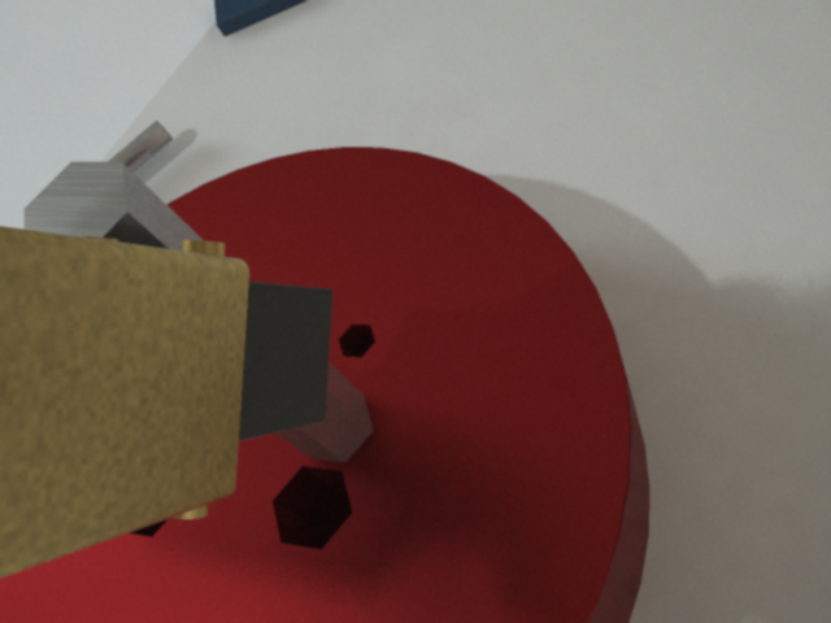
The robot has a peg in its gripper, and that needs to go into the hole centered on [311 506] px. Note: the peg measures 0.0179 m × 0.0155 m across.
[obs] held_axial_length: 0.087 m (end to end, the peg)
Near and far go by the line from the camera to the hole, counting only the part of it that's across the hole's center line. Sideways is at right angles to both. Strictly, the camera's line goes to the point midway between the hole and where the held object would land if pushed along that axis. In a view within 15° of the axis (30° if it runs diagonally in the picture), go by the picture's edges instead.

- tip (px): [336, 425]
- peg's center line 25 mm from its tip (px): [285, 383]
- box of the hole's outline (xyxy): [273, 466, 351, 548]
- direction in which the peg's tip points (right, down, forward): [0.32, 0.44, 0.84]
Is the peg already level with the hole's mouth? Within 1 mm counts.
yes
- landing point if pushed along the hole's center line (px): [337, 426]
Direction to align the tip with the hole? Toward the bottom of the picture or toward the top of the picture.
down
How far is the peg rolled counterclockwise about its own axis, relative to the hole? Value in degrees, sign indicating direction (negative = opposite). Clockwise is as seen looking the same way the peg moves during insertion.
-2
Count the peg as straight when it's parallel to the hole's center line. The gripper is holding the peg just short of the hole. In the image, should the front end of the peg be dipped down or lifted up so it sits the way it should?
down
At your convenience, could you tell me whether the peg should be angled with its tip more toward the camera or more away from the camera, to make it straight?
Toward
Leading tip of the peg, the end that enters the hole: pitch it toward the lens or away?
Toward the lens
